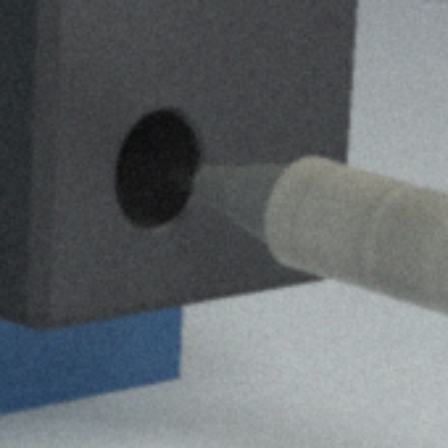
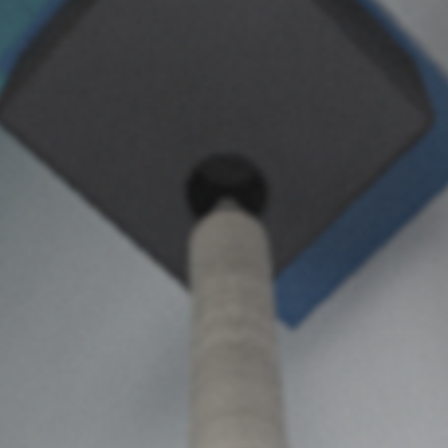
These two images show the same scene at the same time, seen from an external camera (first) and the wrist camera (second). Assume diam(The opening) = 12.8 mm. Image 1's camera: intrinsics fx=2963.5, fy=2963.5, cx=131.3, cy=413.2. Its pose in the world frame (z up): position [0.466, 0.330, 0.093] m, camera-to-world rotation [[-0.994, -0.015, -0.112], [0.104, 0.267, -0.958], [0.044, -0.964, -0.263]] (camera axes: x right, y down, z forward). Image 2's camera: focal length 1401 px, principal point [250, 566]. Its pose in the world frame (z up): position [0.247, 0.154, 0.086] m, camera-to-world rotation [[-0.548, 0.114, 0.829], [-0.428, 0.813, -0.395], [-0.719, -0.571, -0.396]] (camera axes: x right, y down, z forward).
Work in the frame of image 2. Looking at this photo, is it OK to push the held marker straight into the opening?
Yes. It's lined up and straight, so push it straight in.
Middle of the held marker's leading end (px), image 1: [172, 172]
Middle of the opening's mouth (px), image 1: [160, 170]
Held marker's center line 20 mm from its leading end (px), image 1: [309, 213]
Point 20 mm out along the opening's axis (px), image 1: [297, 202]
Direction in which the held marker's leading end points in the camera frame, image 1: [-0.69, -0.26, 0.67]
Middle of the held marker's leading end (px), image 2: [226, 198]
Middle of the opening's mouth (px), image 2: [226, 195]
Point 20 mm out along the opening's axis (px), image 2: [225, 242]
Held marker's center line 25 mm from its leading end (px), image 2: [230, 265]
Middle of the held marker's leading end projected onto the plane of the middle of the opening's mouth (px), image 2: [227, 194]
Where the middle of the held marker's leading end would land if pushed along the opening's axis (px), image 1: [161, 170]
